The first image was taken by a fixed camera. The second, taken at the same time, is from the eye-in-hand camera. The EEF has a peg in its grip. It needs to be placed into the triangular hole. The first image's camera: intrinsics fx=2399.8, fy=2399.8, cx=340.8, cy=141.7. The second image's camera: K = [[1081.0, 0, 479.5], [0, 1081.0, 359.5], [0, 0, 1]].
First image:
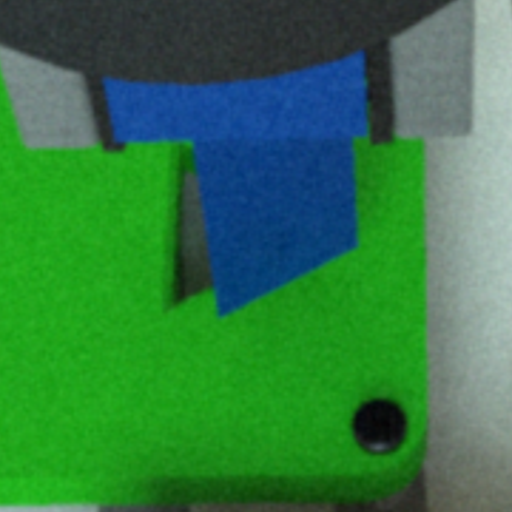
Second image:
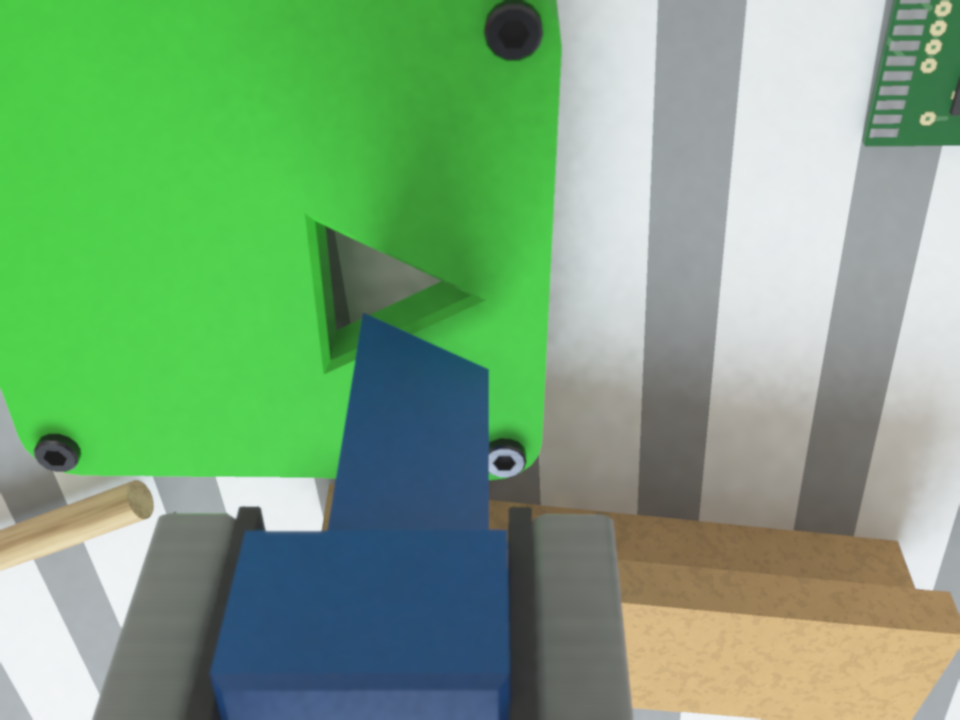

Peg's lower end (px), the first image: (266, 248)
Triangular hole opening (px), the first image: (229, 217)
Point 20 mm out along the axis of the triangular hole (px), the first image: (215, 128)
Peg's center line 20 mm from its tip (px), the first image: (255, 153)
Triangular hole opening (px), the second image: (371, 298)
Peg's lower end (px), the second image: (408, 369)
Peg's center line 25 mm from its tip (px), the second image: (395, 502)
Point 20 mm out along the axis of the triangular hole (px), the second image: (356, 398)
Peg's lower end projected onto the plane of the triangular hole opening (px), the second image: (411, 343)
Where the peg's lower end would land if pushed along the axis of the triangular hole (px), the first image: (269, 271)
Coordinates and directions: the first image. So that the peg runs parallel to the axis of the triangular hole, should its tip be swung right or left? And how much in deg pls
1° right
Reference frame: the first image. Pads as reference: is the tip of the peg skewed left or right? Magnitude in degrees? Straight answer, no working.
1° left
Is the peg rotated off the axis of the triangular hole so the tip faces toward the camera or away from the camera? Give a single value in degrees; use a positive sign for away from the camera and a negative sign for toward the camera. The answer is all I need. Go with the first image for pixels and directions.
-2
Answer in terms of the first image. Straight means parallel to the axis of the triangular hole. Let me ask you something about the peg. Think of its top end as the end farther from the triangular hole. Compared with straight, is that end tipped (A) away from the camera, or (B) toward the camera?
A
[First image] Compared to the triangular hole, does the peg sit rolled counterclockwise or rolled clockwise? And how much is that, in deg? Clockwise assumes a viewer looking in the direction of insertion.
1° counterclockwise
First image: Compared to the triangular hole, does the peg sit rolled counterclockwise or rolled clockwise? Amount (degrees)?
1° counterclockwise
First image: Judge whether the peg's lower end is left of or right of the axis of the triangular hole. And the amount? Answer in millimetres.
3.7 mm right
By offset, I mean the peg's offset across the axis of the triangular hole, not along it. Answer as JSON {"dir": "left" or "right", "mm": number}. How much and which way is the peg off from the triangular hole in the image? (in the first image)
{"dir": "right", "mm": 3.7}
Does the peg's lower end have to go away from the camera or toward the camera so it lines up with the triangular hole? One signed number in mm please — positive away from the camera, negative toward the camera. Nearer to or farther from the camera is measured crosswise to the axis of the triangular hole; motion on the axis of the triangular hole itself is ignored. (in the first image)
8.2
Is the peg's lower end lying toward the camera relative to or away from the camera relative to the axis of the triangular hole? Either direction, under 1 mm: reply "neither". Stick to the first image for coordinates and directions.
Toward
